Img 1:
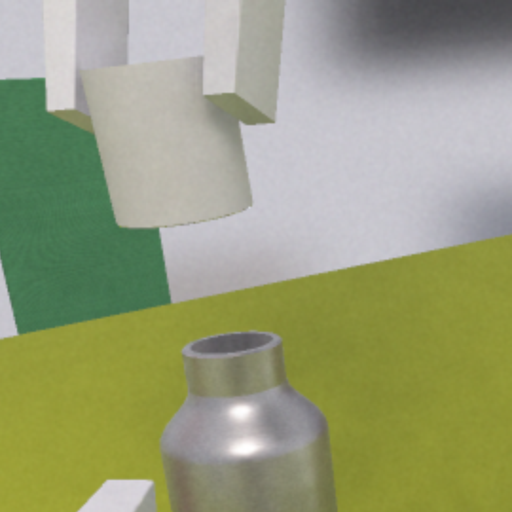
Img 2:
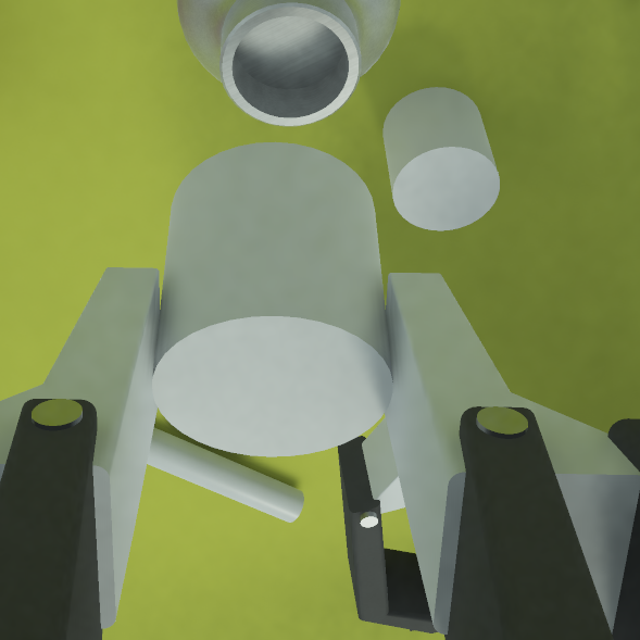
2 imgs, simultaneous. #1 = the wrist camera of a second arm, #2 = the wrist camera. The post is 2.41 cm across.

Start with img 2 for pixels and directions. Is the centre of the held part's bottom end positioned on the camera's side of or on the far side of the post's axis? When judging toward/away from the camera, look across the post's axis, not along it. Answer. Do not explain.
Far side
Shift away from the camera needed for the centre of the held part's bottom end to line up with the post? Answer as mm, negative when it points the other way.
-6.7
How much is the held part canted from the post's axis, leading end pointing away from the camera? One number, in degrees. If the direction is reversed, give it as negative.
-5.1
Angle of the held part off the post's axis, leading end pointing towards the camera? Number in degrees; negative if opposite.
5.1
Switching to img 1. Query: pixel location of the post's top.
(231, 342)
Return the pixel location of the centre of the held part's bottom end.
(185, 213)
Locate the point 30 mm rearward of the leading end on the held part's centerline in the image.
(155, 66)
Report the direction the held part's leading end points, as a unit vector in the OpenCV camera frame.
[0.11, 0.90, 0.43]
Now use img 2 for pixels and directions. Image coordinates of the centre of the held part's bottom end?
(272, 218)
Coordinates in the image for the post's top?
(290, 69)
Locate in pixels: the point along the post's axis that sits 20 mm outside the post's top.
(292, 136)
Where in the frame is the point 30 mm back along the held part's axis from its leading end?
(272, 386)
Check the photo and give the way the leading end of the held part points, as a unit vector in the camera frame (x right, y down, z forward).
[0.01, -0.71, 0.71]
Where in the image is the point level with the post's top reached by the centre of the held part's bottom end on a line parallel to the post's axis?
(272, 103)
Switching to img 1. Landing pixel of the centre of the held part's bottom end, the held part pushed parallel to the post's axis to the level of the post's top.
(207, 350)
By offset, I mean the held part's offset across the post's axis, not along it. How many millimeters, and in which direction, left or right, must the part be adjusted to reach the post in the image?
6.0 mm, right
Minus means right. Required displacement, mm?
-6.0 mm
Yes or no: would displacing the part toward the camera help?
No
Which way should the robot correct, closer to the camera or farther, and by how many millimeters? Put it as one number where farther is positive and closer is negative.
+4.4 mm
